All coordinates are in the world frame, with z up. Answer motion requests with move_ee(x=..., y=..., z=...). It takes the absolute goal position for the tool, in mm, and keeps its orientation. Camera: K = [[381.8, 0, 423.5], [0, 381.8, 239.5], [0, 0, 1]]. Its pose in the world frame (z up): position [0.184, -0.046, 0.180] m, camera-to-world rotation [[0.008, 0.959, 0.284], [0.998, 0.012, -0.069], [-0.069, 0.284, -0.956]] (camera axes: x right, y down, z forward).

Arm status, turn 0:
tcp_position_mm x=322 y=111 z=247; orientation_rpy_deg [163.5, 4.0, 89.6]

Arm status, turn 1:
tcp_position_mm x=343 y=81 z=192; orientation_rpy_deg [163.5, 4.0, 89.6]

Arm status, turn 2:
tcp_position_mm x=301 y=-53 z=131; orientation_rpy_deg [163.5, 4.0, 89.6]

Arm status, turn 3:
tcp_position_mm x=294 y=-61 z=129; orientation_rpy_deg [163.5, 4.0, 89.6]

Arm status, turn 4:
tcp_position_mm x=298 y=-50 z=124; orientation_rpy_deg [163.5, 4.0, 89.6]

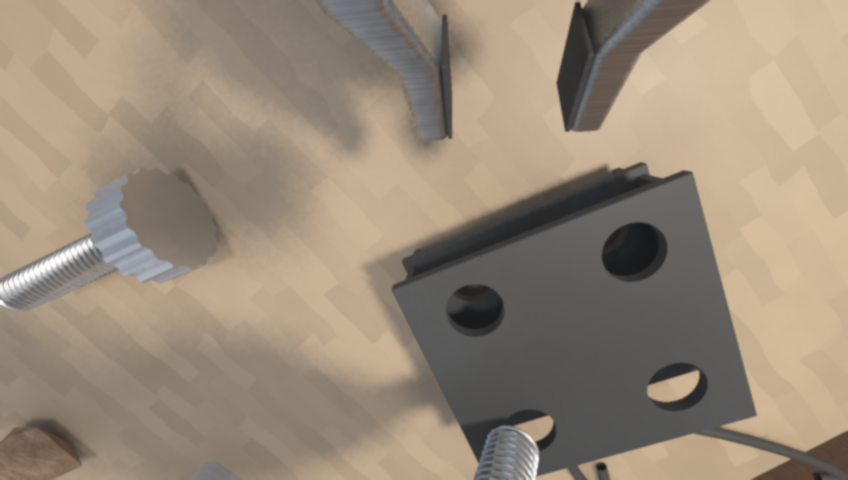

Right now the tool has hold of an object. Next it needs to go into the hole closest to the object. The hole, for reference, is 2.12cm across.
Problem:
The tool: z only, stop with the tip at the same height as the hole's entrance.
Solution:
move_ee(x=298, y=-50, z=117)

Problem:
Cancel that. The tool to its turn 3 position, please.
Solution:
move_ee(x=294, y=-61, z=129)

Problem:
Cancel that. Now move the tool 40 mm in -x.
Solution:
move_ee(x=258, y=-50, z=124)
